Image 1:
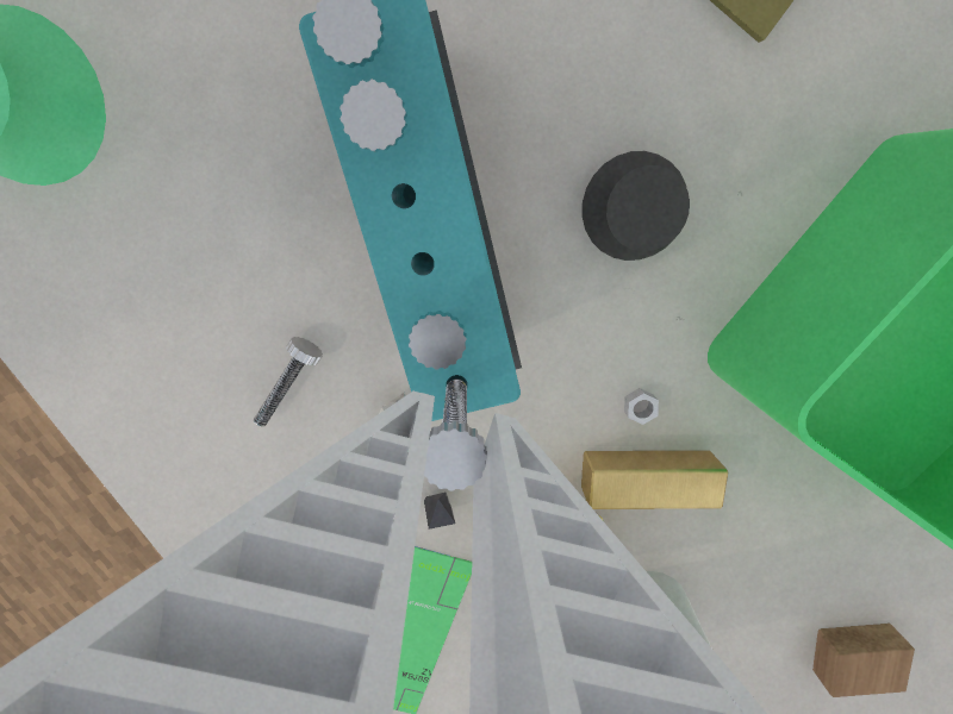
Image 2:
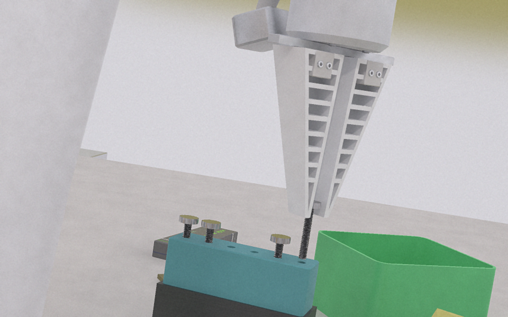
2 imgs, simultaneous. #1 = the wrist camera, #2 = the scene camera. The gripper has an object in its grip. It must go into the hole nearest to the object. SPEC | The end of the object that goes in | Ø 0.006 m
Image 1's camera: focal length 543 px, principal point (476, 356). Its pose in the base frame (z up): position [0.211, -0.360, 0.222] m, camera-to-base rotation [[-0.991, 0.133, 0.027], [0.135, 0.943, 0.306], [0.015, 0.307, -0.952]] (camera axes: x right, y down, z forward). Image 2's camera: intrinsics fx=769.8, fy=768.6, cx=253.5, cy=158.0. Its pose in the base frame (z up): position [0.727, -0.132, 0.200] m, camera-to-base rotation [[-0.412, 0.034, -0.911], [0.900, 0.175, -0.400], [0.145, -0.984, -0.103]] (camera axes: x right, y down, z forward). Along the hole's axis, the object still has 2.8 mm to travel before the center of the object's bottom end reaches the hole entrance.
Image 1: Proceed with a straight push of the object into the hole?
Yes. It's lined up and straight, so slide it straight in.

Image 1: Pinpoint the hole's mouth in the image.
(456, 385)

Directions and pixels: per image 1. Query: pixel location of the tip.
(456, 388)

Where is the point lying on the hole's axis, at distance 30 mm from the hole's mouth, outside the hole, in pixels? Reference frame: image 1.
(454, 431)

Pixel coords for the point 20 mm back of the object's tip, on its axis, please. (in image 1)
(455, 418)

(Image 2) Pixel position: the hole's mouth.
(301, 262)

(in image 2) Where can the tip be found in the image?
(302, 258)

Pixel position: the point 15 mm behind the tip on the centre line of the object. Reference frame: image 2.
(305, 237)

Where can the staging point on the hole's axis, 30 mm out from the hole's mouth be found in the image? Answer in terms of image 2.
(308, 220)

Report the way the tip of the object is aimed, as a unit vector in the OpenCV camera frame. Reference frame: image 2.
[-0.15, 0.98, 0.10]

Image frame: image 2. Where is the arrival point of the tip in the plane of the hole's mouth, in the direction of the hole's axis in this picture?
(301, 262)

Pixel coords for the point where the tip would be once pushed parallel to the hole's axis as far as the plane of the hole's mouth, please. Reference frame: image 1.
(456, 385)
